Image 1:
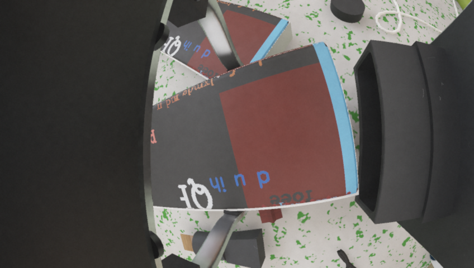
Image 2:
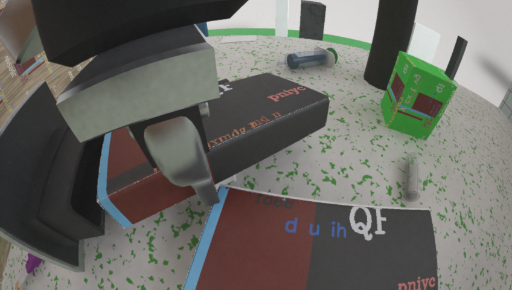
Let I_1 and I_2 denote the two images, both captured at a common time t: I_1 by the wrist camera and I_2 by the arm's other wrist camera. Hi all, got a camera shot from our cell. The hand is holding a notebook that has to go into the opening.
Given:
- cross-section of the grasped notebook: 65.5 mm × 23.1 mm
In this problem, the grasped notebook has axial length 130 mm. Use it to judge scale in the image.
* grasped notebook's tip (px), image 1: (343, 117)
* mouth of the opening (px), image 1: (369, 131)
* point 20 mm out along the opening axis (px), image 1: (328, 131)
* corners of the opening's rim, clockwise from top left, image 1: (369, 49), (372, 214), (356, 197), (355, 70)
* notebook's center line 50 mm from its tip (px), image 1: (242, 140)
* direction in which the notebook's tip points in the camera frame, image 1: [0.89, -0.22, -0.39]
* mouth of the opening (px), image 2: (95, 166)
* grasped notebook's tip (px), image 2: (110, 172)
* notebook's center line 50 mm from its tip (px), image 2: (188, 136)
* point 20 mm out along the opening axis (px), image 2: (120, 157)
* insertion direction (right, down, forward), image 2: [-0.93, 0.29, -0.23]
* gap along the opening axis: 12.0 mm
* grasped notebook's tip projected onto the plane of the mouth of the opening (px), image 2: (95, 177)
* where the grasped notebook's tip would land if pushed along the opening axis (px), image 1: (367, 117)
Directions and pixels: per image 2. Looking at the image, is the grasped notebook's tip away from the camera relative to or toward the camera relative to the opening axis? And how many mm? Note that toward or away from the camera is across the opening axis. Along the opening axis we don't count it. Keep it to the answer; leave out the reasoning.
toward, 3.4 mm
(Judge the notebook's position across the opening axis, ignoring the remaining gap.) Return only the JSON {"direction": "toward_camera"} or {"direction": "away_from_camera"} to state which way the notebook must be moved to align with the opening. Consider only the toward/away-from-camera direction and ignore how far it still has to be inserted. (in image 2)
{"direction": "away_from_camera"}
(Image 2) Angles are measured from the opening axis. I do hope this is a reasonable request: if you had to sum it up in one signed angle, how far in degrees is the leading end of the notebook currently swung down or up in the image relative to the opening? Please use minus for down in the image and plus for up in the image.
-6°
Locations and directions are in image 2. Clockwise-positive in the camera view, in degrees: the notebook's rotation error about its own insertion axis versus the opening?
9°
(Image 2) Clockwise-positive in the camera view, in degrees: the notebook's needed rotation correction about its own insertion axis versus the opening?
-9°
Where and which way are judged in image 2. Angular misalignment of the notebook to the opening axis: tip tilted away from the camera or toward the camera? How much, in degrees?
toward, 12°
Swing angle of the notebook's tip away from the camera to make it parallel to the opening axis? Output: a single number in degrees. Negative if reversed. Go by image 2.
12
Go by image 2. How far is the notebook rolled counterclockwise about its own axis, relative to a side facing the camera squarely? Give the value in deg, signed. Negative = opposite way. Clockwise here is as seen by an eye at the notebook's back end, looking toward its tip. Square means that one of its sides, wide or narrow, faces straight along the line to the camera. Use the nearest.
32
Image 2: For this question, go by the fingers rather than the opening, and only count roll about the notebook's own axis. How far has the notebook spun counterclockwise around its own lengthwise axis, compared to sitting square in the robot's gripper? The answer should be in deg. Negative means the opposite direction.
-9
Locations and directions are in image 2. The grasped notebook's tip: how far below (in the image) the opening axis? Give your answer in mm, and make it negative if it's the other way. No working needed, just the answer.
5.7
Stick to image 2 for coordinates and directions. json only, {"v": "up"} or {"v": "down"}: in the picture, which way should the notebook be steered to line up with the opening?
{"v": "up"}
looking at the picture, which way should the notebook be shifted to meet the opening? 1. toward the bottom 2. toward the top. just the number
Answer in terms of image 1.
1
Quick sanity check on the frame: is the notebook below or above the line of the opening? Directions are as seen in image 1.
Above
